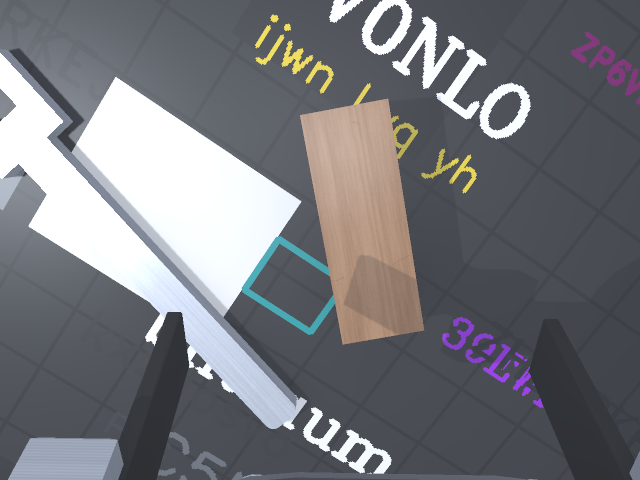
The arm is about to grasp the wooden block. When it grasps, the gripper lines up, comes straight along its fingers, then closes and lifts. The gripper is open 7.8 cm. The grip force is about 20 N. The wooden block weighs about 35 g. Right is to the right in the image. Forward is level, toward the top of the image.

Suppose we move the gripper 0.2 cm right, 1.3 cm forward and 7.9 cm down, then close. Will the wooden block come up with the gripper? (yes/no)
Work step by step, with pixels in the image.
Open fingertips: (240, 222) and (460, 226)
Their height above the table: 0.7 cm
Way in: clear.
The fingers overlap it by 2.5 cm from their tips.
Width at the pads: 3.0 cm
Once gripped, the pads press on it head-on.
Weight: about 35 g
Center of mass: (361, 219)
The pads can hold that.
Answer: yes
